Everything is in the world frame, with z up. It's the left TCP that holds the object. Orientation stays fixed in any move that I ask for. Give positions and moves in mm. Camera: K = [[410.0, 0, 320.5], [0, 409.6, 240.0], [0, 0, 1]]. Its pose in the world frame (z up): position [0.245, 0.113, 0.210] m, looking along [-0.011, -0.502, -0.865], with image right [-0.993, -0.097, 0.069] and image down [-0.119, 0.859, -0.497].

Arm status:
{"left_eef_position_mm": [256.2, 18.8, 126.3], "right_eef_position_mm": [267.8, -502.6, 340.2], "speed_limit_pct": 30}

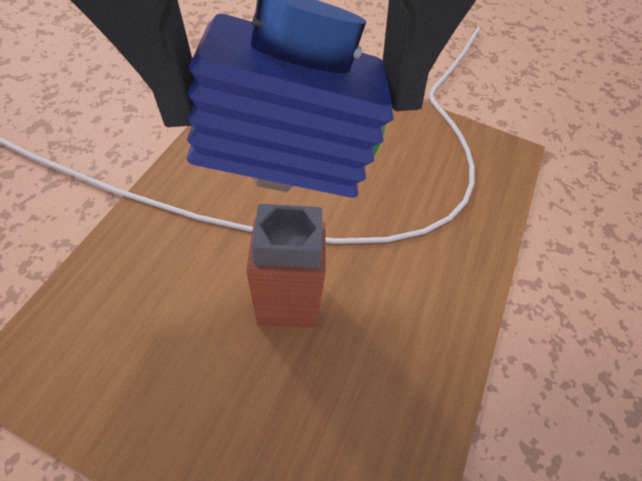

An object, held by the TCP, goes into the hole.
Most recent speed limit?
30%
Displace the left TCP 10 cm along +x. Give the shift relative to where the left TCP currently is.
[100.0, 0.0, 0.0]
